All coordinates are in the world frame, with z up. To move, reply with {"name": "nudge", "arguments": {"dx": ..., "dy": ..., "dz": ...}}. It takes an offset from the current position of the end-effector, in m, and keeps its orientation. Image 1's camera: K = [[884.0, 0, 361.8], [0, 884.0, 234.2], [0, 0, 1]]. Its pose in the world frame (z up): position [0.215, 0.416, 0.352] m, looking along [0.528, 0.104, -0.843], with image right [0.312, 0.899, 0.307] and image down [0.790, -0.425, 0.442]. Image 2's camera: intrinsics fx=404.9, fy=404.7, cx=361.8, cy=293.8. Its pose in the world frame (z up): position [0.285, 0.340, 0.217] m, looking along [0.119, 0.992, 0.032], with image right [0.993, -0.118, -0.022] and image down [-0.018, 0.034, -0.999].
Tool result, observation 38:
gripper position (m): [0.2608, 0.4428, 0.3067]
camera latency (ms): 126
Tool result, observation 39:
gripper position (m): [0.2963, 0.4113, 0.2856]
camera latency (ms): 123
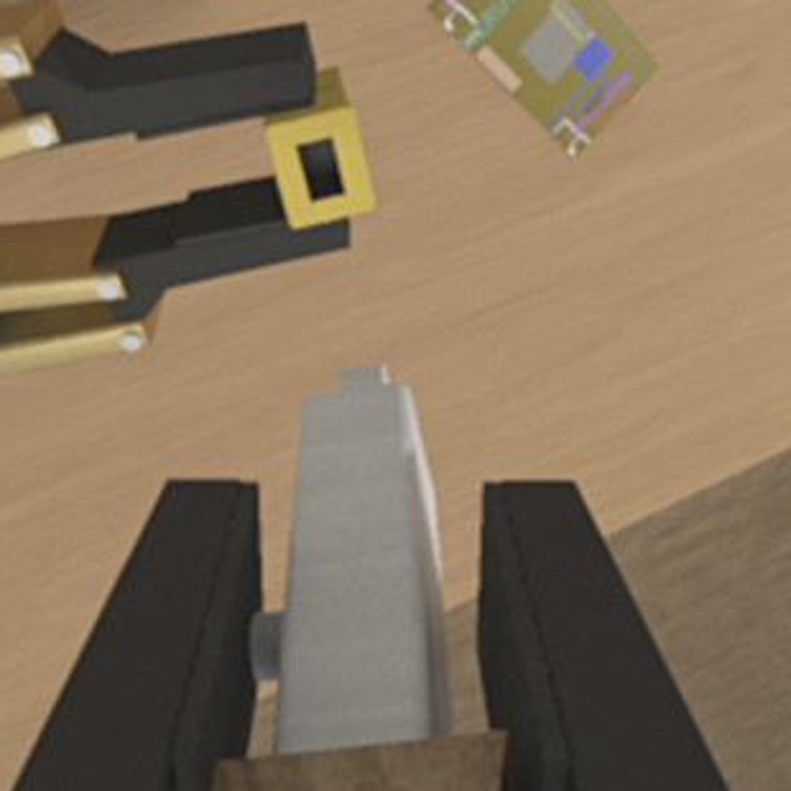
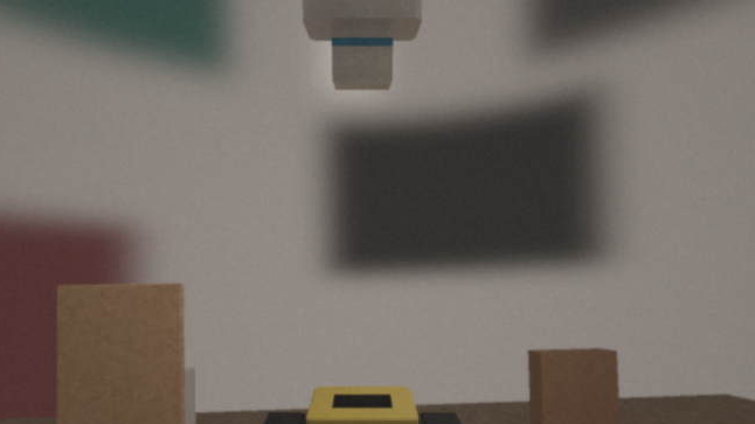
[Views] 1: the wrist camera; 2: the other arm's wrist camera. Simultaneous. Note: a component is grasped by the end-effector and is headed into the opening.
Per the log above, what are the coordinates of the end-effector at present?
[0.2963, 0.4113, 0.2856]
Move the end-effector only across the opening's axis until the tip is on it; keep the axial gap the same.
{"name": "nudge", "arguments": {"dx": 0.0000, "dy": 0.0000, "dz": 0.0000}}
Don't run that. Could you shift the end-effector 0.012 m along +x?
{"name": "nudge", "arguments": {"dx": 0.0120, "dy": 0.0000, "dz": 0.0000}}
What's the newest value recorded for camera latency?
123 ms
